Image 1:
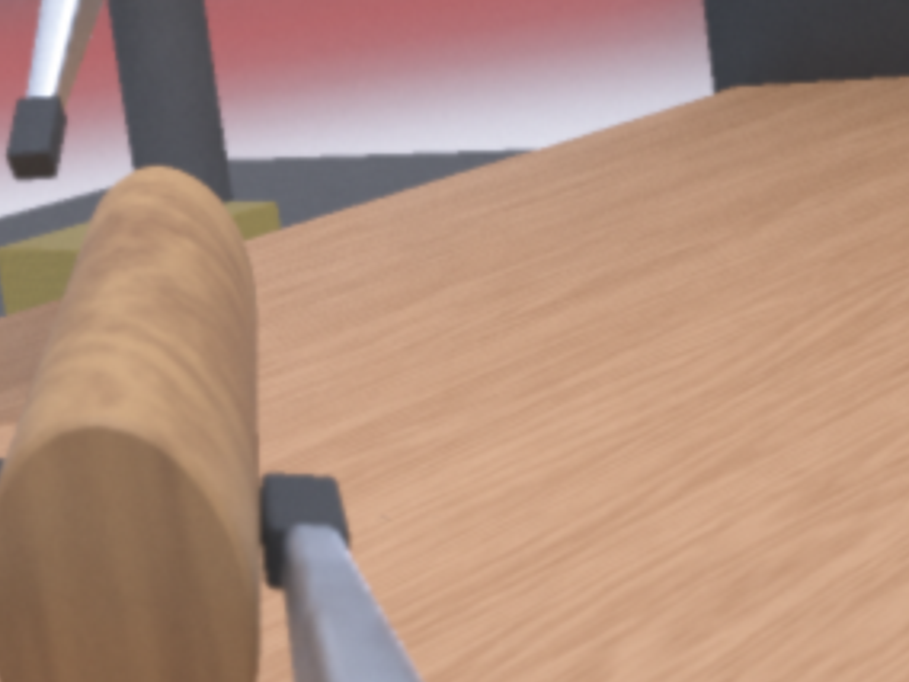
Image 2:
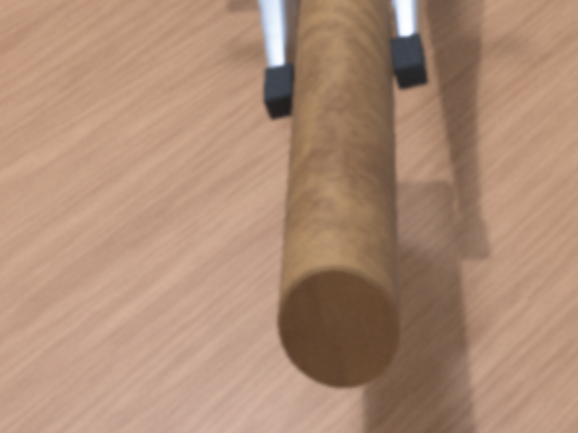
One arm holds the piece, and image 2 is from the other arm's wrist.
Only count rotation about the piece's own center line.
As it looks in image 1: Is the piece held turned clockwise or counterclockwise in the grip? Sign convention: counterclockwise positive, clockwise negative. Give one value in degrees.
11
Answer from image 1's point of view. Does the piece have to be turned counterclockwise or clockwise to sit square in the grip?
Clockwise
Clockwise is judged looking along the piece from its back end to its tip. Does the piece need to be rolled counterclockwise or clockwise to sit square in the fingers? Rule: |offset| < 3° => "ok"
Clockwise
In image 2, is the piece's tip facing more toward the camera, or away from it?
Toward
